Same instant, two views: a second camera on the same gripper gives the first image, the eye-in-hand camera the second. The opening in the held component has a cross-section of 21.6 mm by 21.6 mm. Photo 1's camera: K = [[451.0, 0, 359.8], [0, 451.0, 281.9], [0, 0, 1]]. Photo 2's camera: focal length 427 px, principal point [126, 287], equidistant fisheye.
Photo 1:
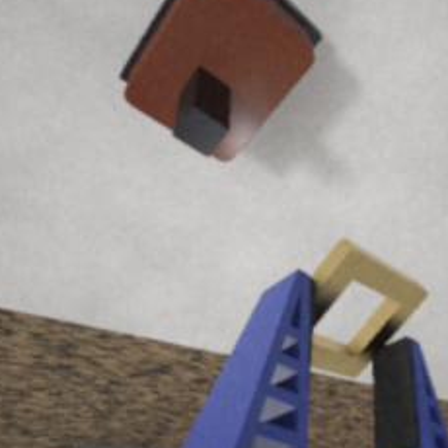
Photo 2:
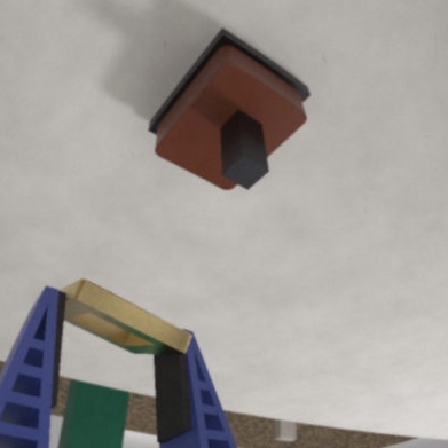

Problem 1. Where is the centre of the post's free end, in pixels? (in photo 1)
[200, 133]
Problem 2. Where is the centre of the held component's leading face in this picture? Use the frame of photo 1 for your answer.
[345, 309]
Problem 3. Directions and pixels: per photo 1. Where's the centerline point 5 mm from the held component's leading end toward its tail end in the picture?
[352, 319]
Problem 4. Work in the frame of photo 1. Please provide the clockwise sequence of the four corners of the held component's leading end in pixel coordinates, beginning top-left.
[341, 235], [419, 281], [347, 365], [259, 340]
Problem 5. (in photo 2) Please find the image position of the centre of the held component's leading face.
[116, 313]
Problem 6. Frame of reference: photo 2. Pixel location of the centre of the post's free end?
[245, 173]
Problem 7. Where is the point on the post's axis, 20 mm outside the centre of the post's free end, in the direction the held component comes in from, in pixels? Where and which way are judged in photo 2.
[248, 208]
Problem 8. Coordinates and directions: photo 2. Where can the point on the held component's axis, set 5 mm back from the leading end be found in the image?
[109, 328]
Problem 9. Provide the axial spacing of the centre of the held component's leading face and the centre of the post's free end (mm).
74 mm
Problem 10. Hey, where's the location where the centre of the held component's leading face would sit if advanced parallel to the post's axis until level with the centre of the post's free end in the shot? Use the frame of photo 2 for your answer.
[141, 153]
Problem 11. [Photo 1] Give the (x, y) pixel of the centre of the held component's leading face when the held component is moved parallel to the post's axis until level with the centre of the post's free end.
[316, 165]
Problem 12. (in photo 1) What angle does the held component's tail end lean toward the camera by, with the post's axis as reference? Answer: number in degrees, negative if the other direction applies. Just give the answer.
9
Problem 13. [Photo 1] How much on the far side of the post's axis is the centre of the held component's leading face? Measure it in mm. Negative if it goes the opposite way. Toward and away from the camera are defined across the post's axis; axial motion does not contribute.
13
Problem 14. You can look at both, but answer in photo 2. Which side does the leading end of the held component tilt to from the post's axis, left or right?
right
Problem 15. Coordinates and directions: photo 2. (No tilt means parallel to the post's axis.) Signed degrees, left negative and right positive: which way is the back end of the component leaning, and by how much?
-15°
